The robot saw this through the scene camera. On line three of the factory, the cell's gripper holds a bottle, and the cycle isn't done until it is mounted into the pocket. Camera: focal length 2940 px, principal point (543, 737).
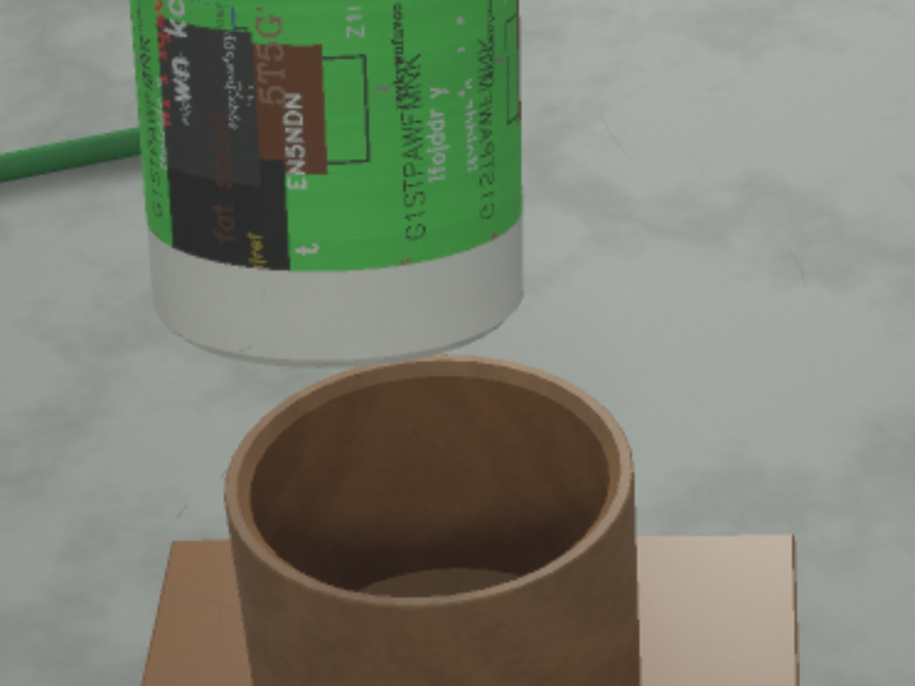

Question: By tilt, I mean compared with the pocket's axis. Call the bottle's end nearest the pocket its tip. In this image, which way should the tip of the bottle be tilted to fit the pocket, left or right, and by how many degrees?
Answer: Right, 3.5 degrees

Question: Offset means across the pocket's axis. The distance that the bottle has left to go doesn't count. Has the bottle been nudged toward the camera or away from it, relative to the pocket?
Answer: Toward it

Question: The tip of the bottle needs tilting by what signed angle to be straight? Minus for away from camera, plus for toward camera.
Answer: -14.7°

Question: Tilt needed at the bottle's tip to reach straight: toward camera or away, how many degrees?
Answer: Away, 14.7°

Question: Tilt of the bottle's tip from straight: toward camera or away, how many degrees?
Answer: Toward, 14.7°

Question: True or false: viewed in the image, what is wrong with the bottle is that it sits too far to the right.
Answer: False

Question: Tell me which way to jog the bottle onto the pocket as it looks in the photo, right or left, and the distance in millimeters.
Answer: Right, 12.0 millimeters

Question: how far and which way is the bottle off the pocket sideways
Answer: 12.0 mm left
